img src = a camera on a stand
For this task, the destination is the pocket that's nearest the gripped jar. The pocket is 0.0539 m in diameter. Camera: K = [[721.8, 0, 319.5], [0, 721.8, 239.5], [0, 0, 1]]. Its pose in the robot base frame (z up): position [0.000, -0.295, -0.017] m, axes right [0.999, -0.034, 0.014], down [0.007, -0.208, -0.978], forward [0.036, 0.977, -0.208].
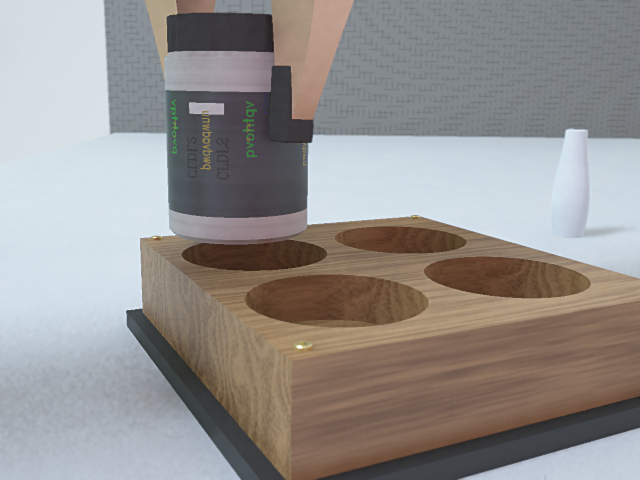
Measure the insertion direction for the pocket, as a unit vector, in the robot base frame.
[0.00, 0.00, -1.00]
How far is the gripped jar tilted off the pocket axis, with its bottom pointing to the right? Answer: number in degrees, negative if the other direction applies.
-0.1
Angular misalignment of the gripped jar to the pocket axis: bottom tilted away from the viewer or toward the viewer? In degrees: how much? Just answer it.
away, 0.1°
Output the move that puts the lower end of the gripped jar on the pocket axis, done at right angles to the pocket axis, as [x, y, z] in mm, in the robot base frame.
[6.3, -4.8, 0.0]
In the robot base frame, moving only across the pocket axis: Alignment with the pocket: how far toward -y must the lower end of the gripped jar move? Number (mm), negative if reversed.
5
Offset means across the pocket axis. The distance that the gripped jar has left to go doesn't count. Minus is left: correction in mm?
6 mm
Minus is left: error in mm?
-6 mm
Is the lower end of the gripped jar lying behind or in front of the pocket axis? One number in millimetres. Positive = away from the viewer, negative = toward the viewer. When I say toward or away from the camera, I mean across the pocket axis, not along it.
5
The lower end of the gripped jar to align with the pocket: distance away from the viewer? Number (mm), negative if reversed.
-5
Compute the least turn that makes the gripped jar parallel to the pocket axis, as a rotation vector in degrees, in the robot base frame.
[0, 0, 0]
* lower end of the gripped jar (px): (238, 230)
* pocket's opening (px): (255, 252)
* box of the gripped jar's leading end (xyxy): [175, 219, 301, 244]
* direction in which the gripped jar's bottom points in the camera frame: [-0.02, 0.98, 0.21]
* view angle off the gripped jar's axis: 78.6°
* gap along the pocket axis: 7 mm
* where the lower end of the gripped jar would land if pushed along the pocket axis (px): (239, 249)
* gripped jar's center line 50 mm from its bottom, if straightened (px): (237, 95)
